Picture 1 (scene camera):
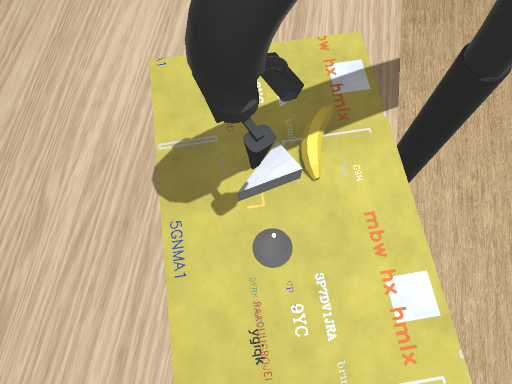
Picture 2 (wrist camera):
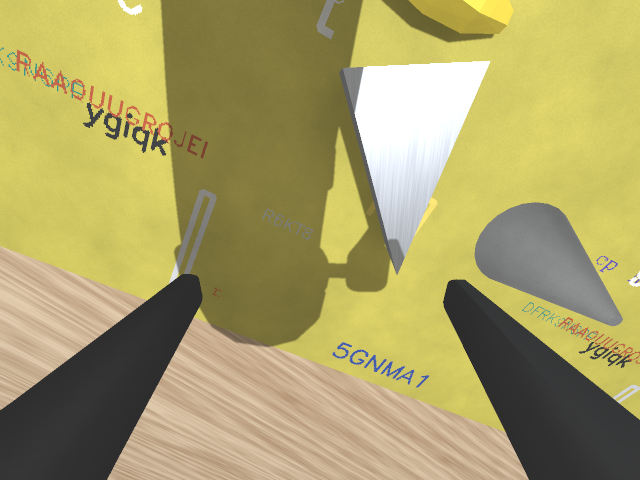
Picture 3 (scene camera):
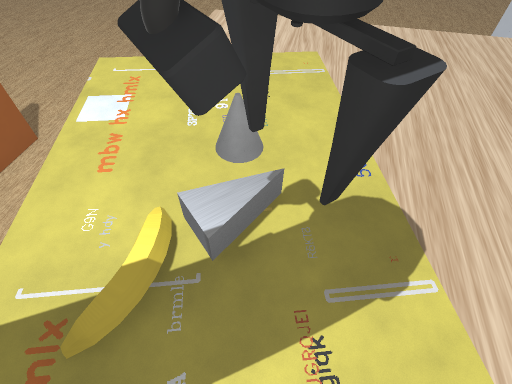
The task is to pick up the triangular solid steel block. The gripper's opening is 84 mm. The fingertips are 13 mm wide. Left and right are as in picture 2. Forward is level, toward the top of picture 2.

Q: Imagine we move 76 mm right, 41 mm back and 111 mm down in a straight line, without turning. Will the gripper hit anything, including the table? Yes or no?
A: Yes
